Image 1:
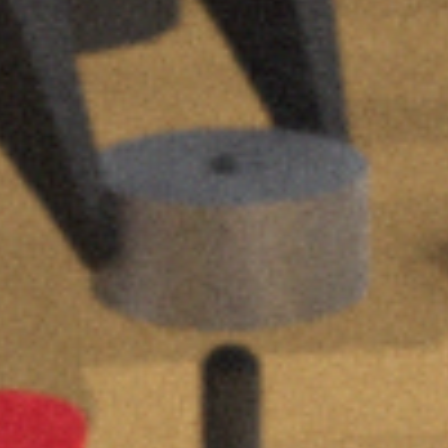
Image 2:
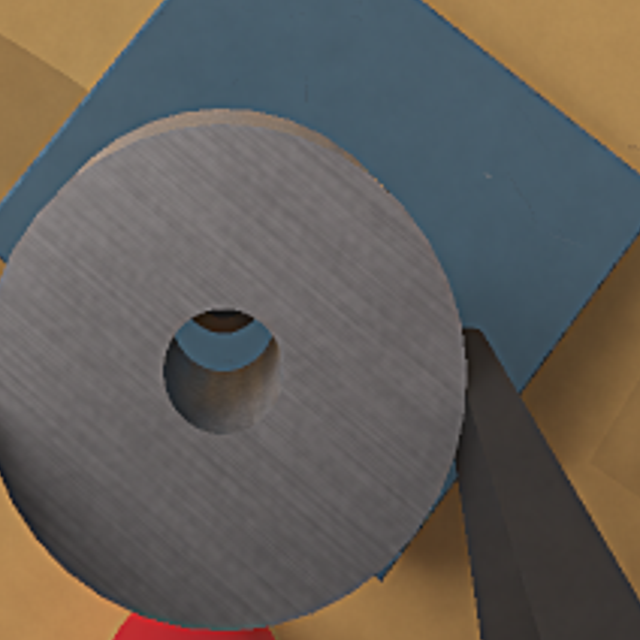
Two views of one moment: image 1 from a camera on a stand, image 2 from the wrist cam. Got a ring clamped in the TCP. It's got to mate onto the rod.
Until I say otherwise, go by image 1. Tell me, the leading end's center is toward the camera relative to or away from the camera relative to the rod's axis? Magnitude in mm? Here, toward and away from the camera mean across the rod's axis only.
0.1 mm away
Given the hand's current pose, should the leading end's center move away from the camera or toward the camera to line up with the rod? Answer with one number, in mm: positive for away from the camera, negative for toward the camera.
-0.1
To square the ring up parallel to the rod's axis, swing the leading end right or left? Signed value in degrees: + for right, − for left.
0
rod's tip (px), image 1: (230, 348)
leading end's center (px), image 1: (229, 285)
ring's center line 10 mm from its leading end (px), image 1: (228, 209)
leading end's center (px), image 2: (223, 317)
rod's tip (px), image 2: (223, 294)
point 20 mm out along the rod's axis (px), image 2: (223, 353)
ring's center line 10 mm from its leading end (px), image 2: (223, 349)
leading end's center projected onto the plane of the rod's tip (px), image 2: (223, 295)
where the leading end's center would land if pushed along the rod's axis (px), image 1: (229, 348)
